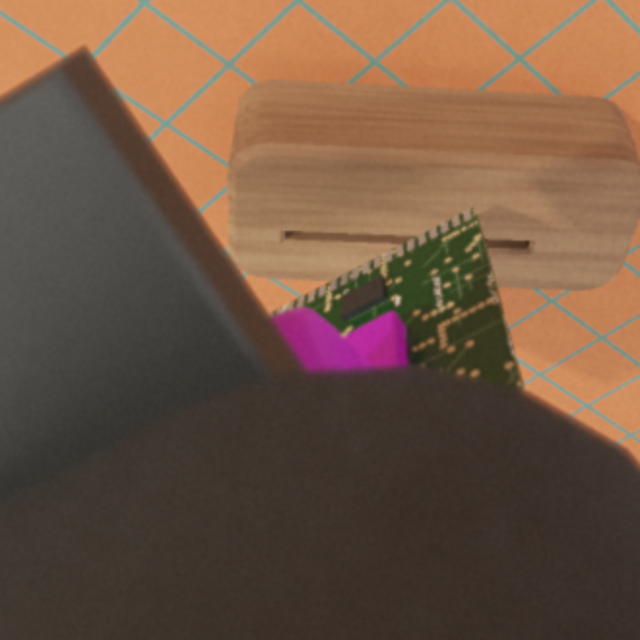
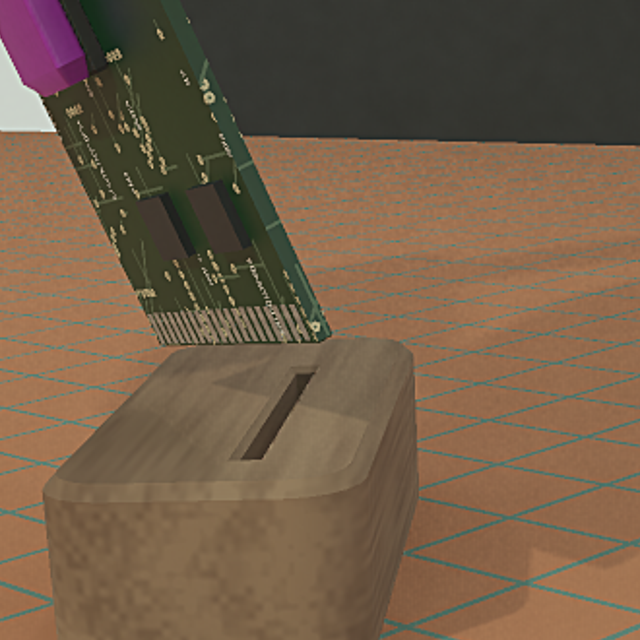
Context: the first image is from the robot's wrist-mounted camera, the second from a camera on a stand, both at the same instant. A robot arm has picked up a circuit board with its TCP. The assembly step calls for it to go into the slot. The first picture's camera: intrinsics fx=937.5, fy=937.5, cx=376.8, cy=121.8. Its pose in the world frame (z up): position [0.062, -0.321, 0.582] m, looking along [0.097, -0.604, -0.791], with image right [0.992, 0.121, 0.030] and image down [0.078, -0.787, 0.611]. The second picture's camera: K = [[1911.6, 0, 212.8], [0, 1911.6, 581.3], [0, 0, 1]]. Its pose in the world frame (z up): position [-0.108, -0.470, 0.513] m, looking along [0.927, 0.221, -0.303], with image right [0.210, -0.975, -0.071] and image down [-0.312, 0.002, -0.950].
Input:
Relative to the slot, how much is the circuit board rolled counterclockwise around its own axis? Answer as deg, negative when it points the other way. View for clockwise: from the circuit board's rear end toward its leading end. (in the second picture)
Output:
34
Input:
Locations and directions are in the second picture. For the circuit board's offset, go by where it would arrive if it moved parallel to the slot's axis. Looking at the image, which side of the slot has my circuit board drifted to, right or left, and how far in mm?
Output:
Left, 3.6 mm
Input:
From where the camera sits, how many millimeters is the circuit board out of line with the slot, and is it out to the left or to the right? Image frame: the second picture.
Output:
3.6 mm, to the left
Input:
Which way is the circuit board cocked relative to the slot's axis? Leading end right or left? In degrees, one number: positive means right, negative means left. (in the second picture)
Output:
21
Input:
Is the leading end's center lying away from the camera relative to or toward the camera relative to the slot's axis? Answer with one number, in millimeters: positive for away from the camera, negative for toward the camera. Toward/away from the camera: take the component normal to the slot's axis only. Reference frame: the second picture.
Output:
-7.8
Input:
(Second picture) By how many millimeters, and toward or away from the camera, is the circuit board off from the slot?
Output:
7.8 mm toward the camera.
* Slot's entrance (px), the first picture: [408, 243]
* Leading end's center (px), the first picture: [361, 269]
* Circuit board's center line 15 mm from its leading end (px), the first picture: [359, 314]
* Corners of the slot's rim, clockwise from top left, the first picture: [284, 233], [530, 243], [528, 252], [284, 242]
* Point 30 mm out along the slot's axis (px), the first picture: [419, 391]
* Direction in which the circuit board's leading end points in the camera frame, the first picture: [0.00, -0.28, 0.96]
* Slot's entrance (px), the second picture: [278, 408]
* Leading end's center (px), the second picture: [239, 341]
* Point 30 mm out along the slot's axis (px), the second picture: [260, 114]
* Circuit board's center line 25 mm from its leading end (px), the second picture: [128, 108]
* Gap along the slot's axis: 8.7 mm
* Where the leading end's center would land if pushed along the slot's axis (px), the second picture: [244, 427]
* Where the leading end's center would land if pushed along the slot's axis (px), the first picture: [360, 231]
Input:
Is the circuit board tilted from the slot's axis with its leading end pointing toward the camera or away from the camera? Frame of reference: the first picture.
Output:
Away
